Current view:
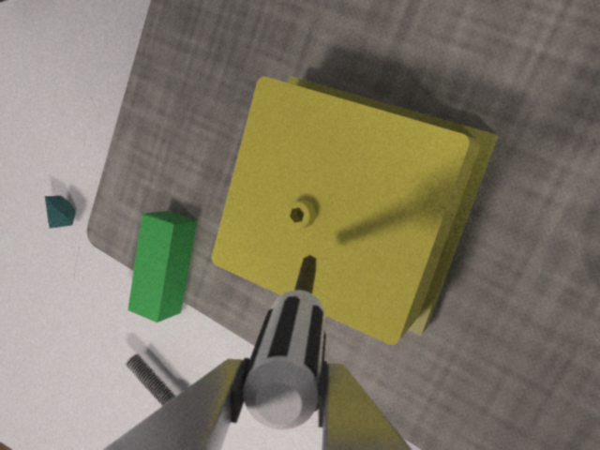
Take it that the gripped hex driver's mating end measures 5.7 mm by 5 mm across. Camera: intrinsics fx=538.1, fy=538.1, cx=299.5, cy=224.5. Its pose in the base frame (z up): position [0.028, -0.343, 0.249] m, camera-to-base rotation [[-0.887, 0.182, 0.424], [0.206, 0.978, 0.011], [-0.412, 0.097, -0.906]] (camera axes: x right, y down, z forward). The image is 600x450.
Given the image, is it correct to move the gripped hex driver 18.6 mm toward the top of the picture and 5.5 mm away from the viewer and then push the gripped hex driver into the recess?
Not yet. Tilt the gripped hex driver's tail end 12 deg toward the top of the picture and 17 deg away from the viewer, pivoting on its tip. Turn it 16 deg clockwise, as seen from its tail end. Then make that move, and guide it straight in.
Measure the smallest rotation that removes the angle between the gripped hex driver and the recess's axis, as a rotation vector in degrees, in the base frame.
[10, 18, 0]
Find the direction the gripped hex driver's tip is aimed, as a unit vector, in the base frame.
[0.30, -0.18, -0.94]
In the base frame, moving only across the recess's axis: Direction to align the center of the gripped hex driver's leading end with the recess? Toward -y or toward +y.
-y
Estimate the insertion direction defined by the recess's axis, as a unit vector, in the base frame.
[0.00, 0.00, -1.00]
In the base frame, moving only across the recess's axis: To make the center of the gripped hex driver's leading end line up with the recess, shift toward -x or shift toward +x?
+x
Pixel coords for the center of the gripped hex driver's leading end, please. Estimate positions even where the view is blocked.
(309, 261)
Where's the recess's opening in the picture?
(296, 215)
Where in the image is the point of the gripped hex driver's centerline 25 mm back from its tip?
(305, 283)
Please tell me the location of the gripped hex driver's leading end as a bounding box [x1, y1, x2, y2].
[303, 254, 316, 268]
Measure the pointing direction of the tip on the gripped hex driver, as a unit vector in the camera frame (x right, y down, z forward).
[0.08, -0.21, 0.97]
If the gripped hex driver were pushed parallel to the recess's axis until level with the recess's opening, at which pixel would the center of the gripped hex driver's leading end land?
(322, 256)
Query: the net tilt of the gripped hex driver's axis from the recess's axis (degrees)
21
